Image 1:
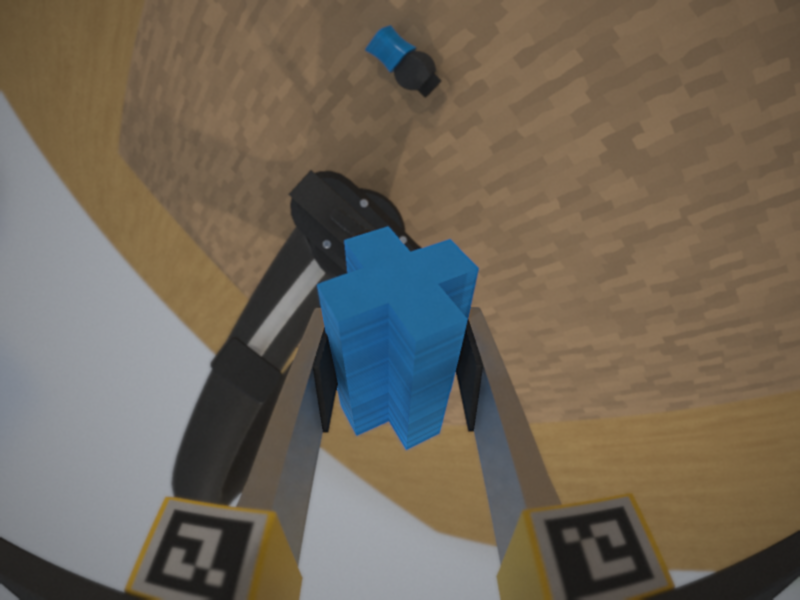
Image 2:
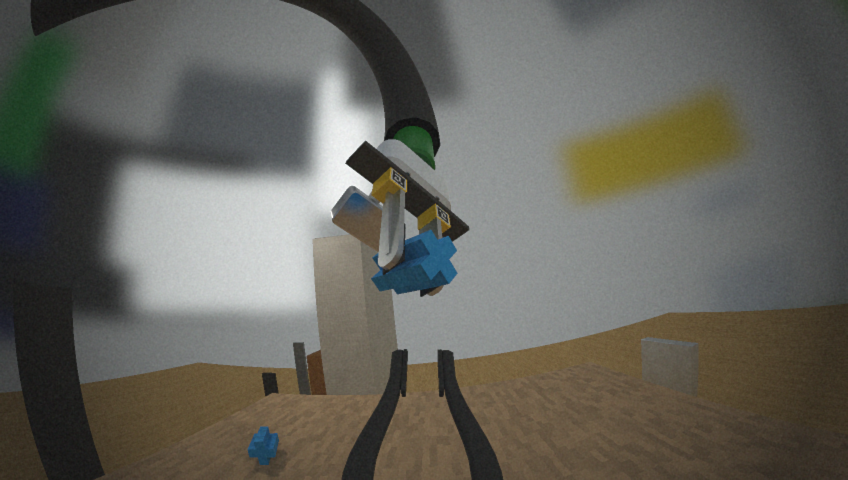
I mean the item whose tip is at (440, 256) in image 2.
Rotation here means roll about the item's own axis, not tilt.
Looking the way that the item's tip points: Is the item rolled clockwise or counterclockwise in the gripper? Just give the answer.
Counterclockwise

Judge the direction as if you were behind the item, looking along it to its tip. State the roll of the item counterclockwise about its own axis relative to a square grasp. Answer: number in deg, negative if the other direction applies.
28

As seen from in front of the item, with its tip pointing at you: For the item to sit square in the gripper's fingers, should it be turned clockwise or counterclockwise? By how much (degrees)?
Counterclockwise, 28°
